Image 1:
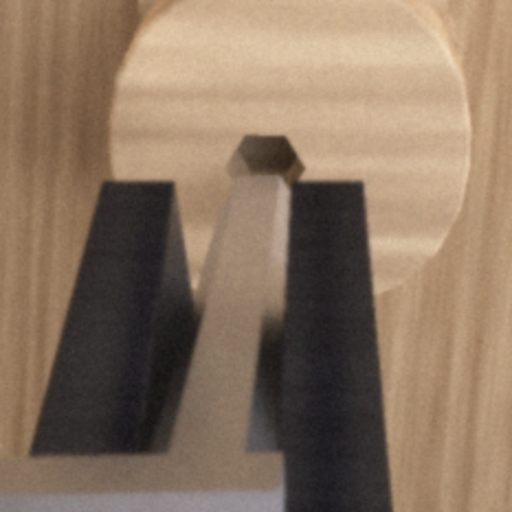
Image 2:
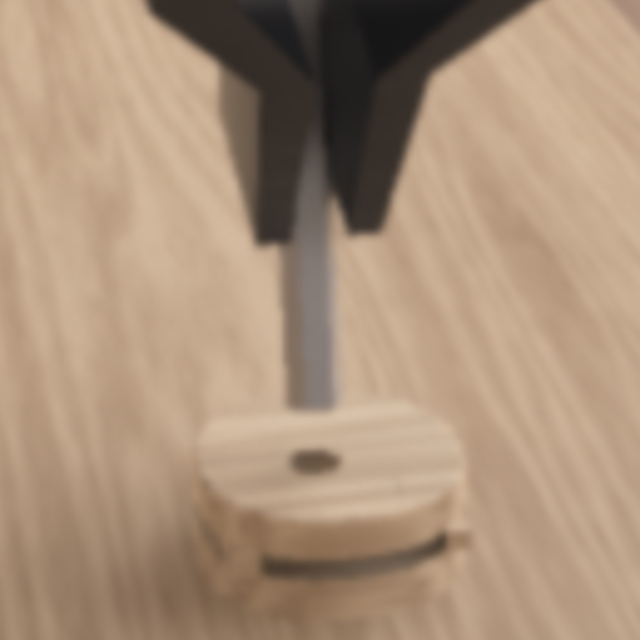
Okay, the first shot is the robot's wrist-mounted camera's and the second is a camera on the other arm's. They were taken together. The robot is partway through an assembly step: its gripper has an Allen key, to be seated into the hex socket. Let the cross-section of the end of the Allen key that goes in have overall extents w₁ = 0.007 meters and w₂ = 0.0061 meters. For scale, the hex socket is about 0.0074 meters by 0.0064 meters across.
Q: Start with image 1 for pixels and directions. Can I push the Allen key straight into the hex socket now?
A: No. Swing the Allen key's tail end 15 degrees farther from the camera, pivoting on its leading end. Then guide it straight in.
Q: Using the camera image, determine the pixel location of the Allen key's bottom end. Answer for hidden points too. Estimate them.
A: (260, 210)
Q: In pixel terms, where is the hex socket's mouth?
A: (265, 167)
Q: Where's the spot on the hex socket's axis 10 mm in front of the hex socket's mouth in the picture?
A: (256, 228)
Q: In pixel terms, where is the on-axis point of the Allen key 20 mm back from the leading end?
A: (246, 291)
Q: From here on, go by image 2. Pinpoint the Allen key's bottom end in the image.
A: (314, 408)
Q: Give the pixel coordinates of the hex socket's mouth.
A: (313, 462)
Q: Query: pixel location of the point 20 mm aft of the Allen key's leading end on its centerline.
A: (307, 242)
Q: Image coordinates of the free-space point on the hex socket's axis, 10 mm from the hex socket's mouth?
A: (313, 387)
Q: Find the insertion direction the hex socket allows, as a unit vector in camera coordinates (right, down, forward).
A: [0.04, 0.88, 0.47]
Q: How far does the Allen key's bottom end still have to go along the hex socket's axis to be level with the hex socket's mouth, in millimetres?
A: 7 mm
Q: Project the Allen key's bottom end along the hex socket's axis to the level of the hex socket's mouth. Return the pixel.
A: (314, 461)
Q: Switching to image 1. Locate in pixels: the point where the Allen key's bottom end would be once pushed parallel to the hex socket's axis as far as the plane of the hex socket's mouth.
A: (266, 167)
